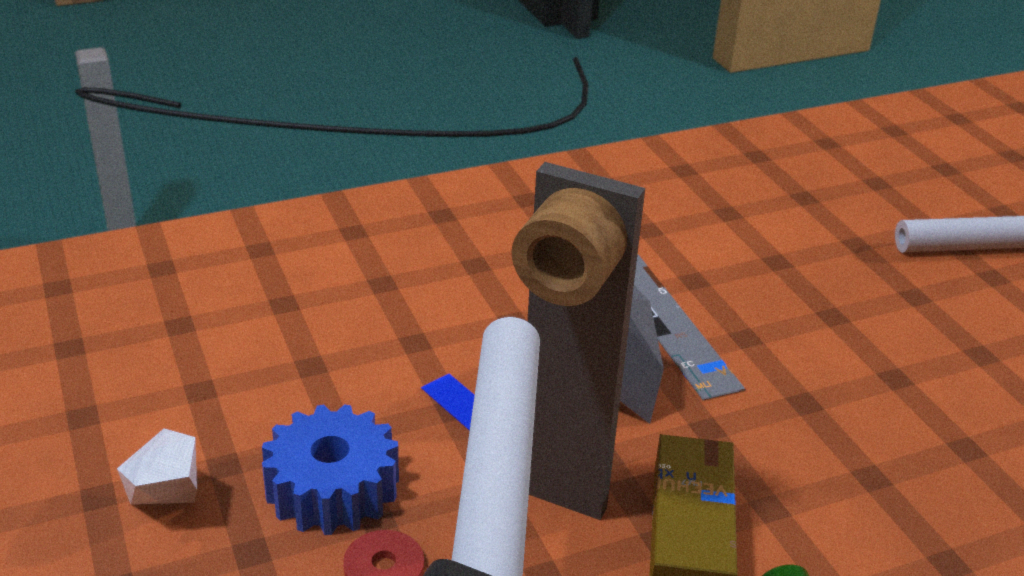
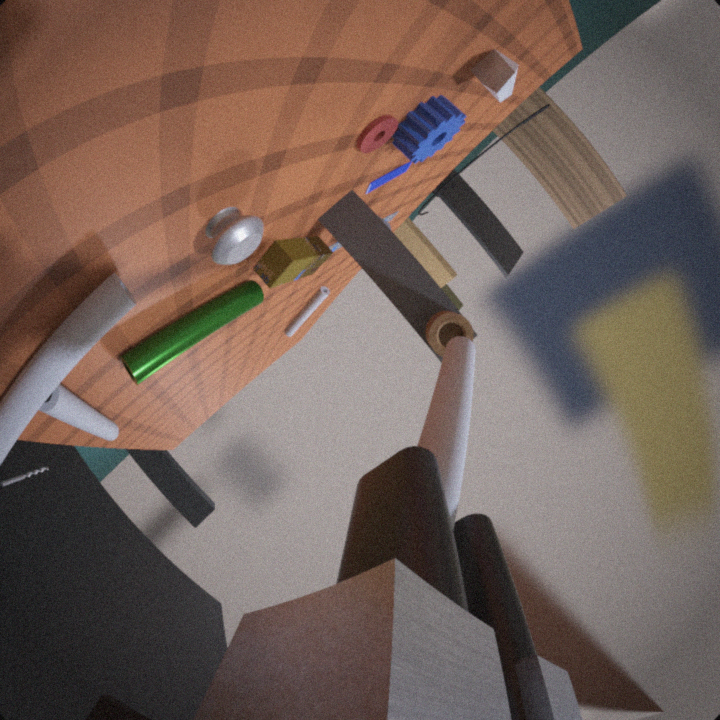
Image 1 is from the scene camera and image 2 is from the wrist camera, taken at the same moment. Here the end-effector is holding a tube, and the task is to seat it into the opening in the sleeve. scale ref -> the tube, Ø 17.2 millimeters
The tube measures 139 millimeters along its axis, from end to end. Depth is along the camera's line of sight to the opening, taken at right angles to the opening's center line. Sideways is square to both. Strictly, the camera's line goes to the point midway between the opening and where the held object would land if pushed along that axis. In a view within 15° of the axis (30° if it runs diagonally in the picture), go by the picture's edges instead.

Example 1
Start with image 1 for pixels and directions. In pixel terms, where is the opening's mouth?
(556, 263)
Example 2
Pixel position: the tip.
(511, 340)
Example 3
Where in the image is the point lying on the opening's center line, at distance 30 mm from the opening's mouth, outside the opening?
(518, 313)
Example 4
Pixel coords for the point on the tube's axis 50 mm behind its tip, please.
(499, 452)
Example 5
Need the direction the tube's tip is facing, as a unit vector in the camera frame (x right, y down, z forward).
[0.07, -0.56, 0.83]
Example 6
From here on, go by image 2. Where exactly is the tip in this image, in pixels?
(460, 350)
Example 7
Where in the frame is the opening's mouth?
(451, 335)
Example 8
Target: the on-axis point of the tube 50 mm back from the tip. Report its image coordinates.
(452, 397)
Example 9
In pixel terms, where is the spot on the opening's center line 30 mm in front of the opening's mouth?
(460, 342)
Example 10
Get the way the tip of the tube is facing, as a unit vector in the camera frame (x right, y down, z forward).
[0.35, -0.44, 0.83]
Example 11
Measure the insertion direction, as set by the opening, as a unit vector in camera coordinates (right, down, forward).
[0.10, -0.21, 0.97]
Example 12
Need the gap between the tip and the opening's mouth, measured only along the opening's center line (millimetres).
44 mm
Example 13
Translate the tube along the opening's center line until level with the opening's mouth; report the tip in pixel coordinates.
(447, 339)
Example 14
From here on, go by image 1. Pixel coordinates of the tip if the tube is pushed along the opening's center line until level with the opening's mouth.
(567, 266)
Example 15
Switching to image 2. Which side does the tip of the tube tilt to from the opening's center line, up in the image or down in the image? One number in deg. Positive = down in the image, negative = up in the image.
-15
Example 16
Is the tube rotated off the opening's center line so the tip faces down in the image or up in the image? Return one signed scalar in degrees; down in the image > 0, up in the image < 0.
-15
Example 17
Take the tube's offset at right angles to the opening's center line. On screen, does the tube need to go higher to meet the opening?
Yes
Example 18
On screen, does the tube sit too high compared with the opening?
No
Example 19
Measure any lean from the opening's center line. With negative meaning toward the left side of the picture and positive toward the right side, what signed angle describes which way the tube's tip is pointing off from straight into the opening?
+15°
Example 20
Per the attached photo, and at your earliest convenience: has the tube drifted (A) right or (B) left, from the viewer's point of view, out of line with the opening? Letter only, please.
B
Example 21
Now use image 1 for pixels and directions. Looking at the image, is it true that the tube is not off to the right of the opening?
No
